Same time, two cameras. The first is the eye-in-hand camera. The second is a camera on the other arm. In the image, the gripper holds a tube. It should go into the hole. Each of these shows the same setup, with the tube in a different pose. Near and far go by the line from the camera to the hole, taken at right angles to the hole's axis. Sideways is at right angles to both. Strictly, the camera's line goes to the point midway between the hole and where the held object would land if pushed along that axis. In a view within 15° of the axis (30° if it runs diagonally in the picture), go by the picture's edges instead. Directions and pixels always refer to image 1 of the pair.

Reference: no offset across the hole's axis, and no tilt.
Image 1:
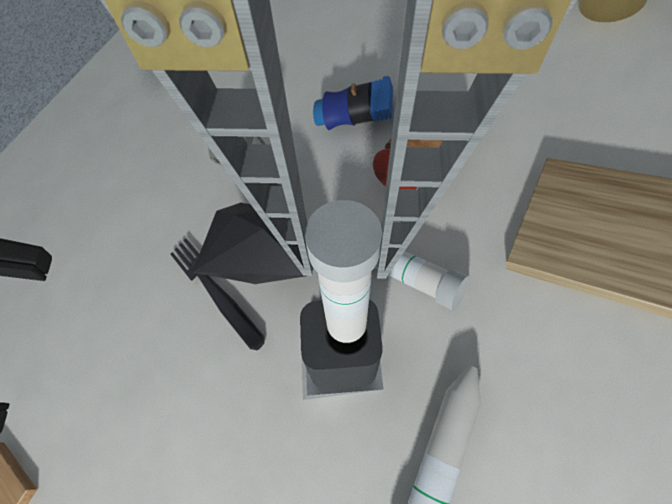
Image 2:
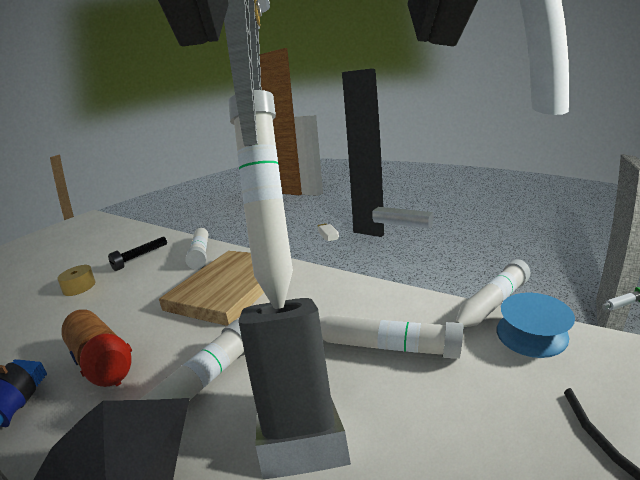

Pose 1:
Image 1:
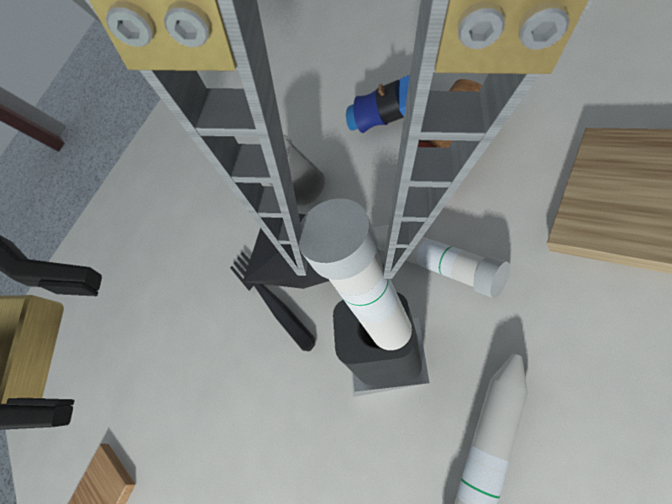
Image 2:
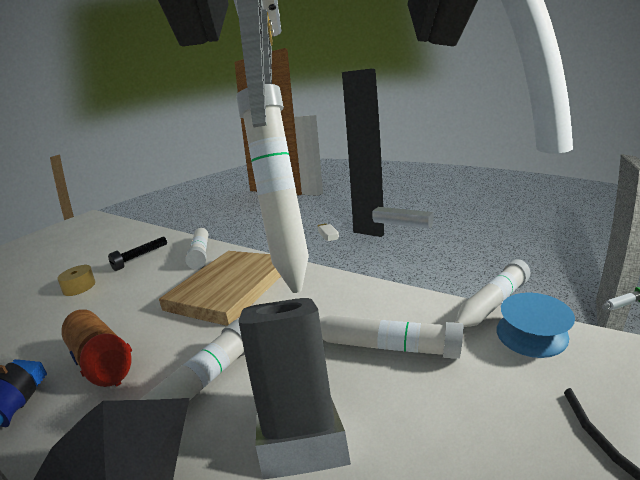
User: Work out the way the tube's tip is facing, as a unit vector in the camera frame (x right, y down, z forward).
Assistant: [0.31, 0.49, 0.81]
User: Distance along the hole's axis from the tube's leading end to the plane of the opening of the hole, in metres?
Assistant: 0.0048 m

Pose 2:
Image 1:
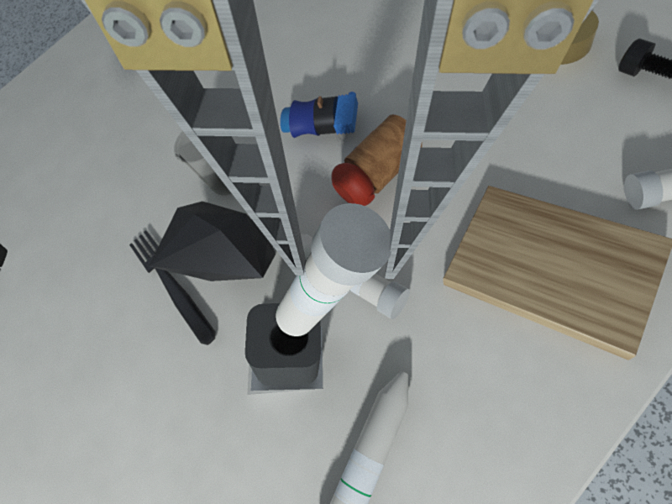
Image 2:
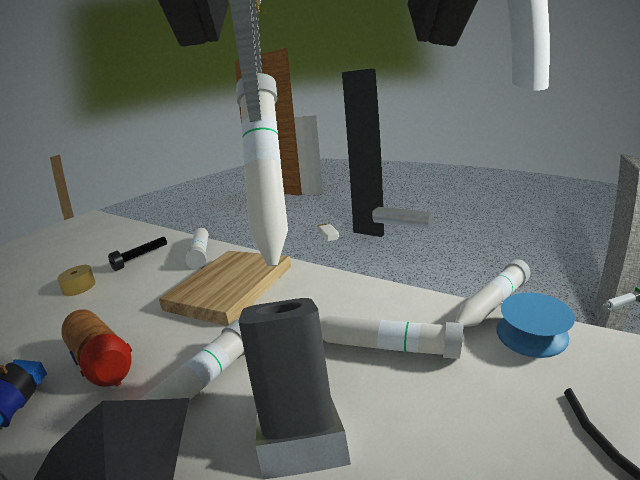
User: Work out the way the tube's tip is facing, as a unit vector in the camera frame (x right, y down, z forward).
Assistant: [-0.29, 0.40, 0.87]
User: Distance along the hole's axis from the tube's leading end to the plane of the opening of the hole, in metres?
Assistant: 0.0203 m

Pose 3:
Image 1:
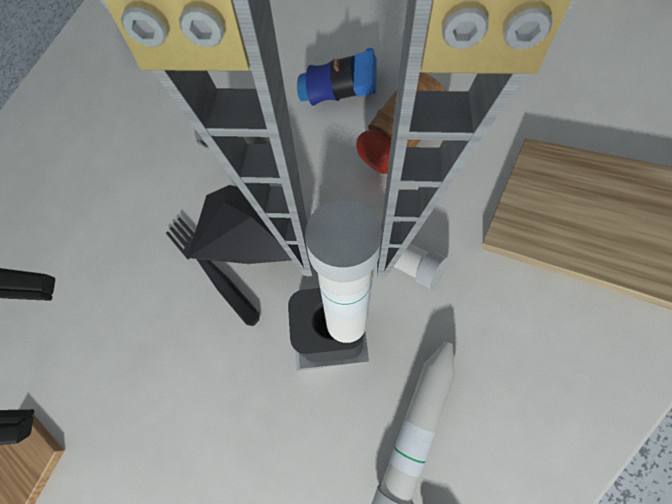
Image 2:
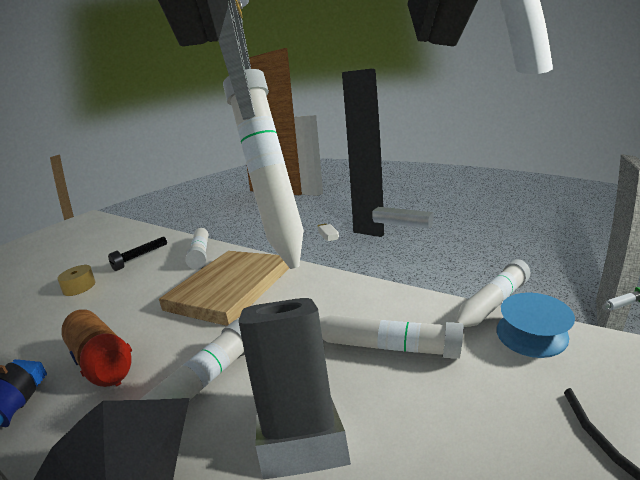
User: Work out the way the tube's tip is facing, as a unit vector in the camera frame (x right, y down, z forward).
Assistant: [0.03, 0.45, 0.89]
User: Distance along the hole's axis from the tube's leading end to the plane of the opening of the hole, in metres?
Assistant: 0.0171 m

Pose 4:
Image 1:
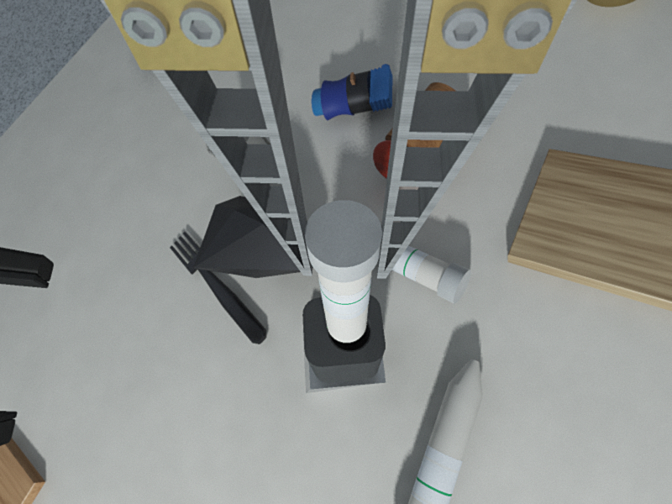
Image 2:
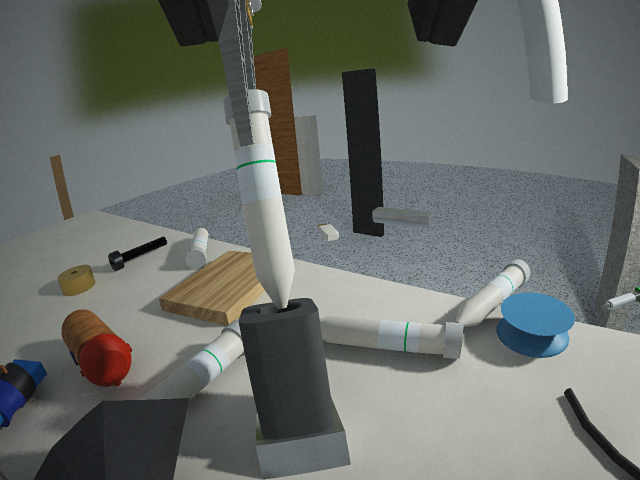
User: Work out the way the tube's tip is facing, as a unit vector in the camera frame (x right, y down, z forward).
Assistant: [0.03, 0.45, 0.89]
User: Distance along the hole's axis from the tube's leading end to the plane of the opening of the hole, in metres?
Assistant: 0.0002 m

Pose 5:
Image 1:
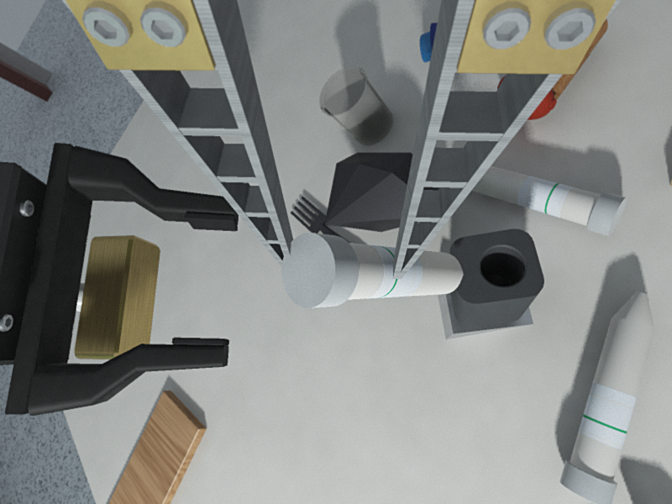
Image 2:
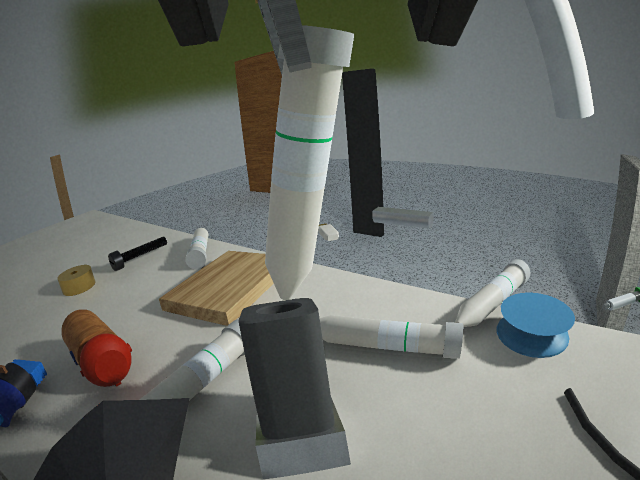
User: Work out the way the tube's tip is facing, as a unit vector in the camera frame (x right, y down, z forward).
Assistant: [0.66, 0.05, 0.75]
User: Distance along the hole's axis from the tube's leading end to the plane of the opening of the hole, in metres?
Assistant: 0.0089 m
